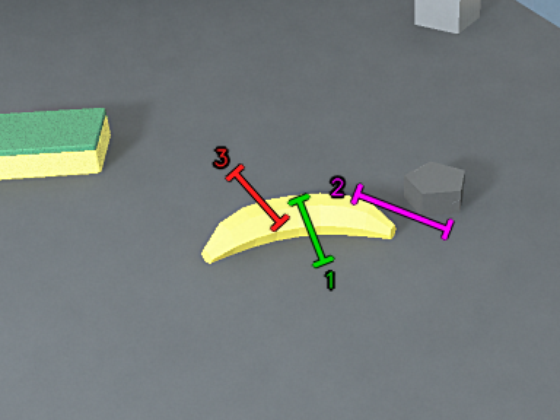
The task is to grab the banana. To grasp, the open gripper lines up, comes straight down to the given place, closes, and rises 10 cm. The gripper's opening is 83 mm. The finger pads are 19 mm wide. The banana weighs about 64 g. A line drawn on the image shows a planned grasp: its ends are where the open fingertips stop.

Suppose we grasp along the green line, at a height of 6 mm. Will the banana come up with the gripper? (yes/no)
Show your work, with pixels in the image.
Open fingertips: (298, 199) and (323, 261)
Way in: clear.
The fingers overlap it by 21 mm from their tips.
Width at the pads: 33 mm
Once gripped, the pads press on it head-on.
Weight: about 64 g
Center of mass: (297, 221), 8 mm horizontally from the middle of where it's gripped
The pads can hold that.
Answer: yes
